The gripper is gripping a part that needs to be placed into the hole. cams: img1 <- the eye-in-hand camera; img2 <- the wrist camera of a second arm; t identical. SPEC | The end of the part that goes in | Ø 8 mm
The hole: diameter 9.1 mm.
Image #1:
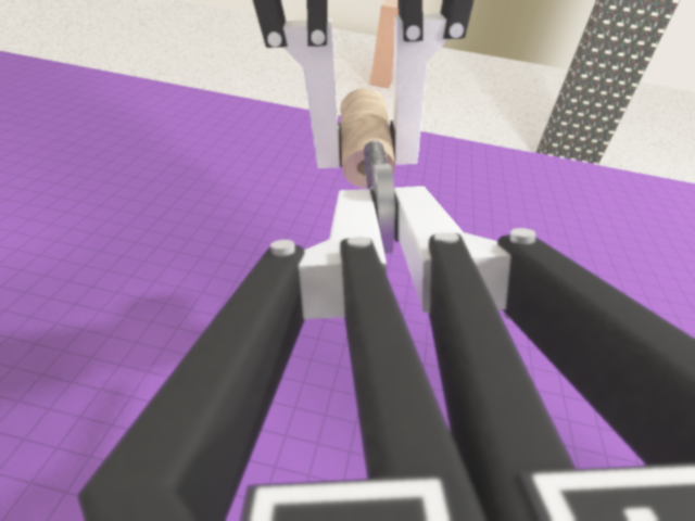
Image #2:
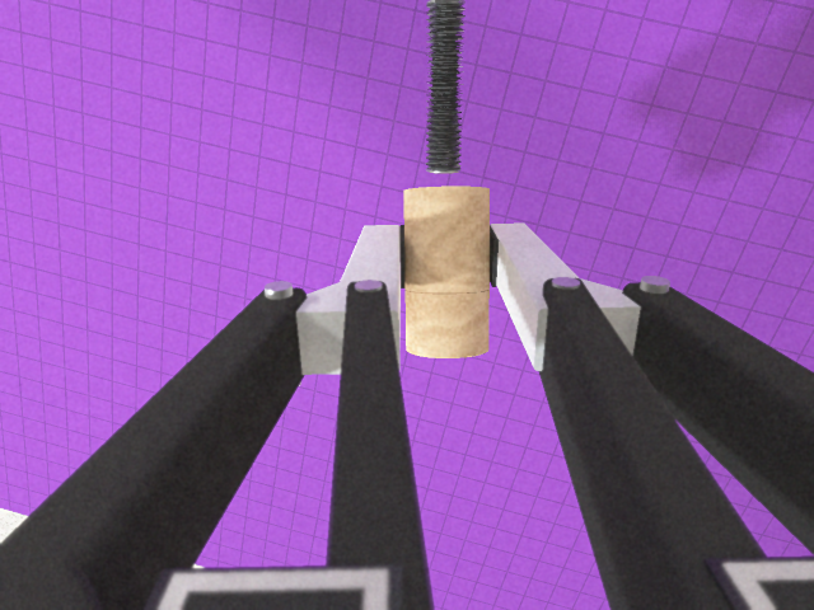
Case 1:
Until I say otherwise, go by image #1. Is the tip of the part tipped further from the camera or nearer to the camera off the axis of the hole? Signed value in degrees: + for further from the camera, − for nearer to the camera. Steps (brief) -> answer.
Tip at (373, 149)
50 mm back along its center line: (385, 224)
If it were straight, that would be at (384, 257)
The difference has a component of 28.0 px nearer to the camera
At about 2.08 px/mm, that's 28.0 / 2.08 = 13.5 mm
Its rear end leans asin(13.5 / 50) = 16° that way, so its tip points further from the camera
=> 16
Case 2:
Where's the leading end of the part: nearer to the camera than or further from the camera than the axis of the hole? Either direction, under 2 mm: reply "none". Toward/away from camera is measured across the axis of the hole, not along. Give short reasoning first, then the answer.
Image #1: tip at (373, 149), hole at (368, 169)
Image #2: tip at (443, 170), hole at (446, 190)
Let g be the gap along the axis, d the offset away from image #1's camera, and s the offset to the right in image #1
s ≈ 2.6 mm
In image #1 it looks -6.9 mm out along the axis: 0.68 g + 0.73 d - 0.01 s = -6.9
In image #2 it looks 4.2 mm out along the axis: 1.0 g - 0.08 d + 0.01 s = 4.2
Solving: g = 3.2 mm, d = -12.4 mm
=> nearer
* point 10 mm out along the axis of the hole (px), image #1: (370, 186)
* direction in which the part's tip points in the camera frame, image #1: [-0.03, -0.61, 0.79]
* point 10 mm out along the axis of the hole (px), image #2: (446, 148)
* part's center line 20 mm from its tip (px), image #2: (444, 72)
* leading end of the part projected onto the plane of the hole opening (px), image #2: (443, 185)
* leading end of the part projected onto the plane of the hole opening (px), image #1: (373, 144)
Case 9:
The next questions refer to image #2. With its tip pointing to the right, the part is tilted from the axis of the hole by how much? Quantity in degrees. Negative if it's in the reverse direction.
-1
